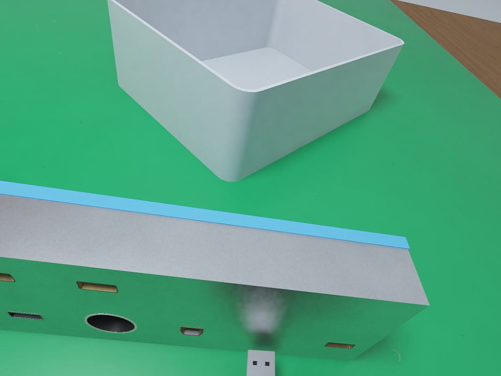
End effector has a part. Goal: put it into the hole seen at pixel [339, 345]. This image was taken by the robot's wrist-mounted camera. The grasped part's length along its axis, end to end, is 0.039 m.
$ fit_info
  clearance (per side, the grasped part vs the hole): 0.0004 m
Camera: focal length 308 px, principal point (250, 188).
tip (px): (261, 352)
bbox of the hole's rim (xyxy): [324, 342, 355, 348]
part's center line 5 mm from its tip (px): (260, 364)
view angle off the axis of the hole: 73°
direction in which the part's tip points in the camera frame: [0.06, -0.56, 0.83]
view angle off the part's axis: 62°
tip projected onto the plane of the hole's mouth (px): (261, 341)
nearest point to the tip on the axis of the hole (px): (341, 357)
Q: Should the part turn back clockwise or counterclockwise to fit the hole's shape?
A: clockwise
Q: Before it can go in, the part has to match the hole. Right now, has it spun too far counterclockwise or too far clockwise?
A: counterclockwise
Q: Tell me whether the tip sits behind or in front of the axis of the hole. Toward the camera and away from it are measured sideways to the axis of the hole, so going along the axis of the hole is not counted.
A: in front
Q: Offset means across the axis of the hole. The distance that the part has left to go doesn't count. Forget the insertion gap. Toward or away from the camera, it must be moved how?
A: Away from the camera
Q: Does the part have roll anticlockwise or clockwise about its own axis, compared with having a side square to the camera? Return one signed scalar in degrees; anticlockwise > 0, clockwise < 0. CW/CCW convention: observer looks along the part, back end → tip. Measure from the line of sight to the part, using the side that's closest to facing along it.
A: -1
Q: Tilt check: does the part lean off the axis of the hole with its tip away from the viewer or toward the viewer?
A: away
